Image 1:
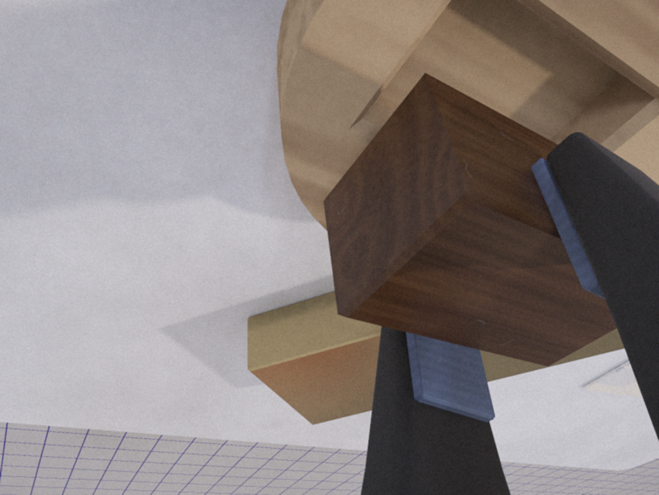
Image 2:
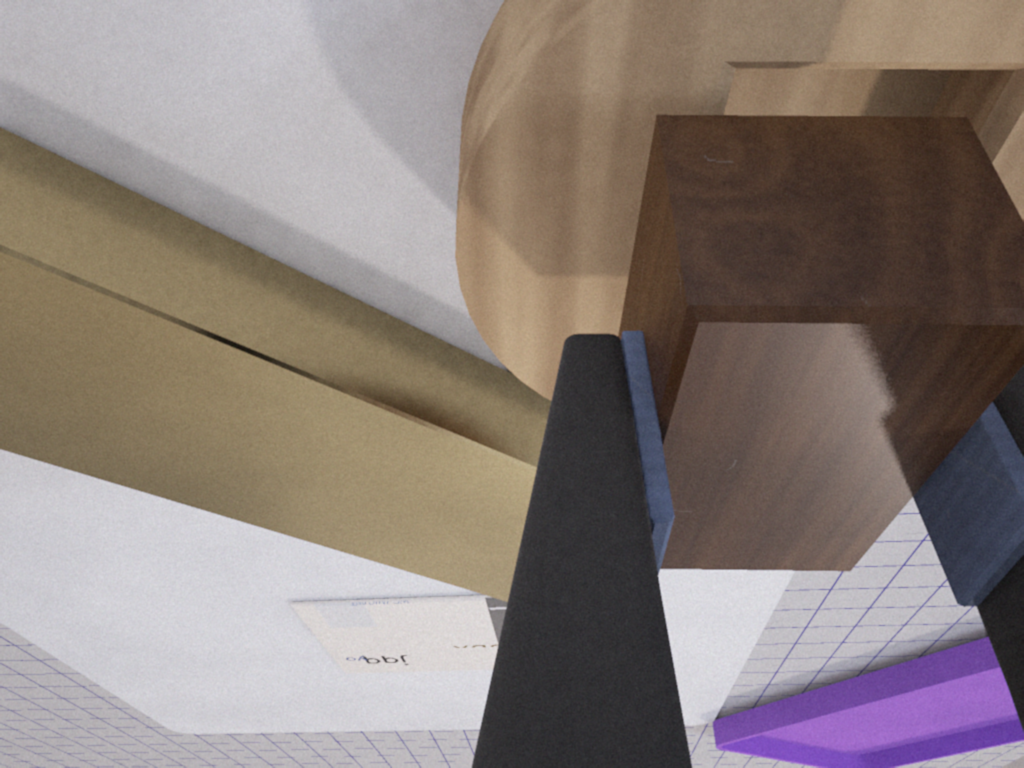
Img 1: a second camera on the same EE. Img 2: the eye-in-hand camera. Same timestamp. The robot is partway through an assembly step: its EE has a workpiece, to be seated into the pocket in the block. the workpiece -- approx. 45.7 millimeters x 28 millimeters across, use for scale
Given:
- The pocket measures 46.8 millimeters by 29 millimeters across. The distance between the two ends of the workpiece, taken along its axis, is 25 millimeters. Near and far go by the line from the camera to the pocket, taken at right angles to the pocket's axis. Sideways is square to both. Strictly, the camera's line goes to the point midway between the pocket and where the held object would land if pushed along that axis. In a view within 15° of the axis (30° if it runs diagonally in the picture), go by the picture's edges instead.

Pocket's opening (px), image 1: (514, 114)
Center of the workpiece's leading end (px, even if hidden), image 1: (473, 186)
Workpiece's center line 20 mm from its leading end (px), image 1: (508, 277)
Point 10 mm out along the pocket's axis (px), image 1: (534, 150)
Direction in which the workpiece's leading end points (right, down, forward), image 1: [-0.09, -0.77, 0.63]
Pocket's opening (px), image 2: (810, 248)
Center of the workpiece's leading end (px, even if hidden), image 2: (748, 285)
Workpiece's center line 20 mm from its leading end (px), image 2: (782, 432)
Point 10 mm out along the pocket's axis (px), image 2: (829, 307)
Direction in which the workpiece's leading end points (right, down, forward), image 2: [0.01, -0.81, 0.59]
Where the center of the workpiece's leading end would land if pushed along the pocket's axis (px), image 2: (733, 222)
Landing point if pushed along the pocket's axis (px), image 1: (457, 148)
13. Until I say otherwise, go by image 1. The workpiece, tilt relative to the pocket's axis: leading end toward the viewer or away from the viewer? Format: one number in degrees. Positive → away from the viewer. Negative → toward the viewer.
0
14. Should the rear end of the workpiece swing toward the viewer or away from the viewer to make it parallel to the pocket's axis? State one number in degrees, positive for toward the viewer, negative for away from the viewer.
0
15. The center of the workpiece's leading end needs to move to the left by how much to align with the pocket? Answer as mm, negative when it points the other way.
-11
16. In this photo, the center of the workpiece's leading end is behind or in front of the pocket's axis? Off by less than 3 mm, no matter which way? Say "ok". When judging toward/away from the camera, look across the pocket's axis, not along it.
ok
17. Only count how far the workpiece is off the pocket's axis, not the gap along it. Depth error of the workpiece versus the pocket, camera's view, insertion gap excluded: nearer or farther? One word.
farther
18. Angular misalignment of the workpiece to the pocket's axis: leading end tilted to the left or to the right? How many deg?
Right, 1°
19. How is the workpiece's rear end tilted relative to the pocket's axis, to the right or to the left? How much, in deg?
Left, 1°
